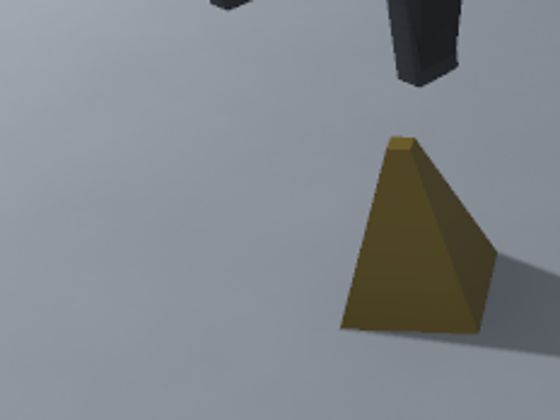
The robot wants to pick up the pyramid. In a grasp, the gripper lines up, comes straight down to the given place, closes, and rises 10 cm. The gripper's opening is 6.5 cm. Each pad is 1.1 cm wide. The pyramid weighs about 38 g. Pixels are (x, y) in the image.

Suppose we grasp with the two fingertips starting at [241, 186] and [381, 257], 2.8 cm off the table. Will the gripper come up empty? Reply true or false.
true
